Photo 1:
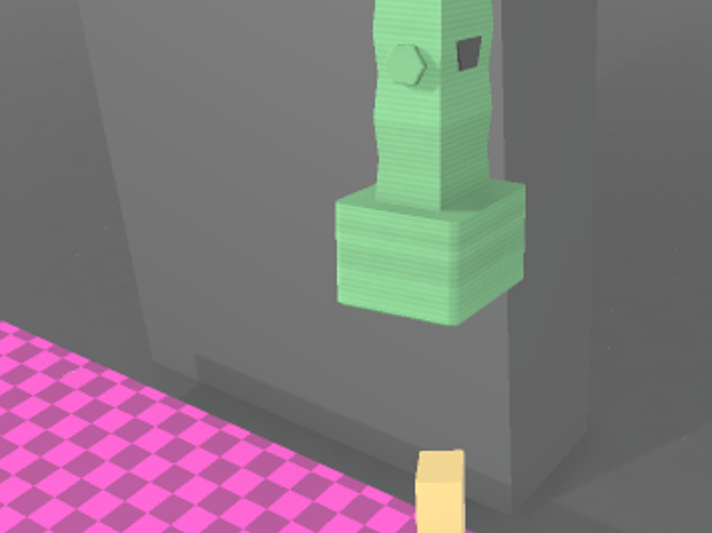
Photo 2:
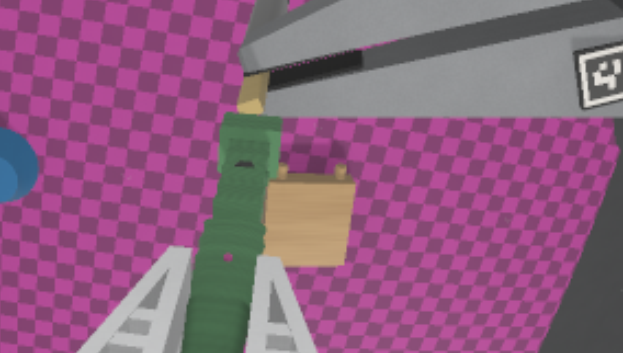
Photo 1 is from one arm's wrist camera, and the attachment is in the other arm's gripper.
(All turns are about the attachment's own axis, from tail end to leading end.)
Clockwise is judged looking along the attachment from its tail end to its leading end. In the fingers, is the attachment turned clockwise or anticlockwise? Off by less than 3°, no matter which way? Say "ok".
ok
